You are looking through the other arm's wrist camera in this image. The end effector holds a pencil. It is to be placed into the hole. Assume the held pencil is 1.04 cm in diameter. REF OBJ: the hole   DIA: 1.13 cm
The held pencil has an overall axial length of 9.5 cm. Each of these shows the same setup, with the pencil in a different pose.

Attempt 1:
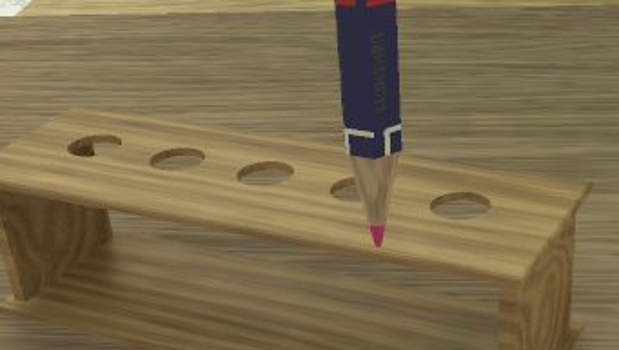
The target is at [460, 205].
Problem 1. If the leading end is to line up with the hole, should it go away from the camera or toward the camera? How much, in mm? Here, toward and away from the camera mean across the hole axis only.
away, 16.6 mm
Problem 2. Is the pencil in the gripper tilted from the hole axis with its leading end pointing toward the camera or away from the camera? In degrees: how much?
away, 1°
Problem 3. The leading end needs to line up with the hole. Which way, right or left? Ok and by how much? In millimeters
right, 14.9 mm
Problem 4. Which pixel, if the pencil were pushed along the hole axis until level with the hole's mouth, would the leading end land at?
[378, 252]

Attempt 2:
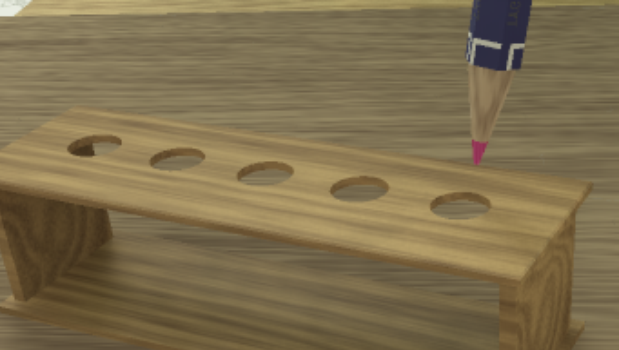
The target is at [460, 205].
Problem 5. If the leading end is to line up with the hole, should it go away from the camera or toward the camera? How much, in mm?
toward, 3.9 mm
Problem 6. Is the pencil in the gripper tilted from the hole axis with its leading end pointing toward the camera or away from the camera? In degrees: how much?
toward, 6°
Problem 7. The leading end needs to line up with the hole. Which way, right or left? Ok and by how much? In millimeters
left, 3.0 mm
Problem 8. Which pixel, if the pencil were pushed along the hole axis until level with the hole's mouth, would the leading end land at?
[476, 195]

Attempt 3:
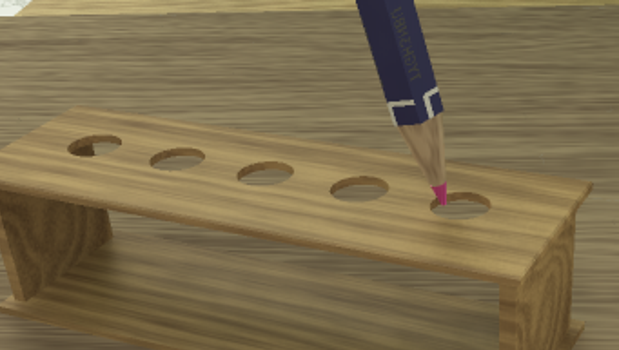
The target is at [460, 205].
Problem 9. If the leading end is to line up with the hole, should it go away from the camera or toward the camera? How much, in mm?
toward, 0.2 mm
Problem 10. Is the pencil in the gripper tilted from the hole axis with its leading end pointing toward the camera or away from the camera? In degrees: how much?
away, 1°
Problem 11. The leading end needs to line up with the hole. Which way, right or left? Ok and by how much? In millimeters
right, 3.0 mm
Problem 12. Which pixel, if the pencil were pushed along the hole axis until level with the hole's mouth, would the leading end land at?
[444, 205]

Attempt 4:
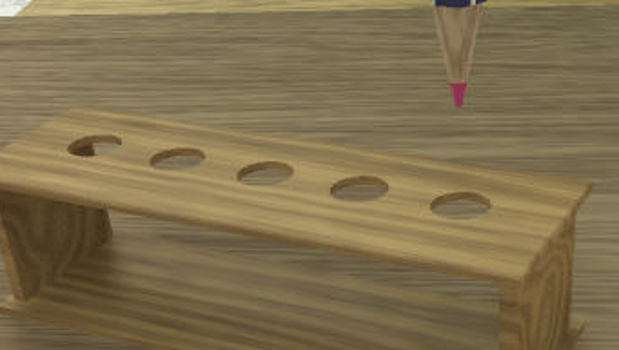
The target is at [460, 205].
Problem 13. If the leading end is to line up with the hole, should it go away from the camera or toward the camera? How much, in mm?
0.0 mm
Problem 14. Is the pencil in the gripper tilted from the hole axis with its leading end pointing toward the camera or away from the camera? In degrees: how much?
0°
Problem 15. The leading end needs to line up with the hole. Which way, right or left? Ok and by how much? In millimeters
0.0 mm
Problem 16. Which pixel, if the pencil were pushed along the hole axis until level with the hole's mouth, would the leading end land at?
[460, 205]

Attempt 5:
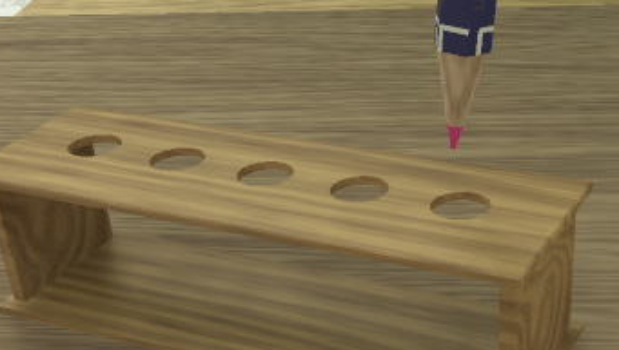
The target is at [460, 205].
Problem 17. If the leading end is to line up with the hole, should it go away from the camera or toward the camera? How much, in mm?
toward, 0.9 mm
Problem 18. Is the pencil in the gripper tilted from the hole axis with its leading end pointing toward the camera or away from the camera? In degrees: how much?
0°
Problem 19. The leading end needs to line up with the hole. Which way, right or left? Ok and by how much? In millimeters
right, 1.1 mm
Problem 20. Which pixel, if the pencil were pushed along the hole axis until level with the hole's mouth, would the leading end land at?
[454, 203]

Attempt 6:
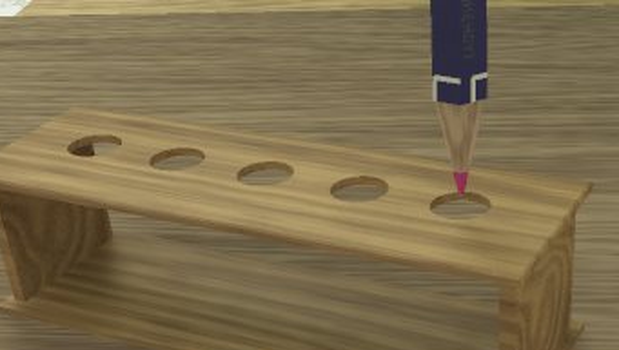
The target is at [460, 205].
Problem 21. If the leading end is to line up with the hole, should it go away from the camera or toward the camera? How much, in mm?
away, 3.3 mm
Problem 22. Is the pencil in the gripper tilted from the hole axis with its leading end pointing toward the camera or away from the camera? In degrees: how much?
0°
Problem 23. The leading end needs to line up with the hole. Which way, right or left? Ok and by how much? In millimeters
left, 0.2 mm
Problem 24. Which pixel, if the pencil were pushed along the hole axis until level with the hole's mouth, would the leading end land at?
[461, 213]

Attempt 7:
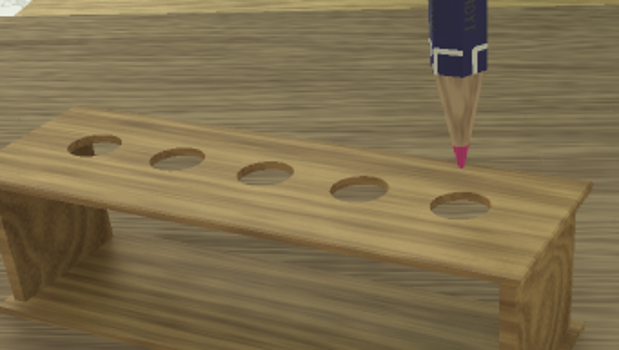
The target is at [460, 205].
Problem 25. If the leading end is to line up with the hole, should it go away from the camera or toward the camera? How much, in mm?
away, 1.4 mm
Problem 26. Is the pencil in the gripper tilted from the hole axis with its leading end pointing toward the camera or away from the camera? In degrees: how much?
away, 1°
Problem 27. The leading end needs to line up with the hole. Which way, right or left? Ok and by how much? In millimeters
left, 0.3 mm
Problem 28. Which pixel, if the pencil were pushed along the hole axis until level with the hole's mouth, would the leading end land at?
[462, 209]

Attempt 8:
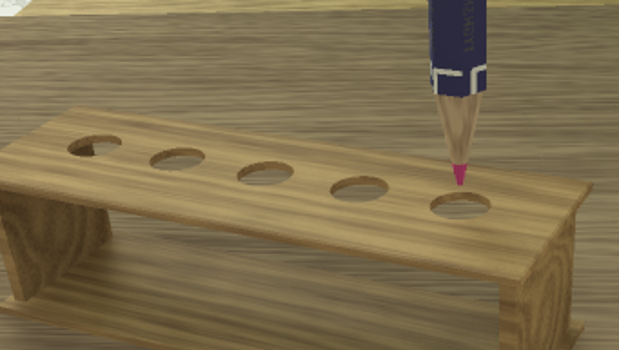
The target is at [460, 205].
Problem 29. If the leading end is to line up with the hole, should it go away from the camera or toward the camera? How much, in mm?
0.0 mm
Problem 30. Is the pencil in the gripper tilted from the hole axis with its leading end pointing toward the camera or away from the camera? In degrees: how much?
0°
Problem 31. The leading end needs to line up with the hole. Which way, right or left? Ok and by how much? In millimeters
0.0 mm
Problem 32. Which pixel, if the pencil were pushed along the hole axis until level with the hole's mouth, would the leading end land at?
[460, 205]
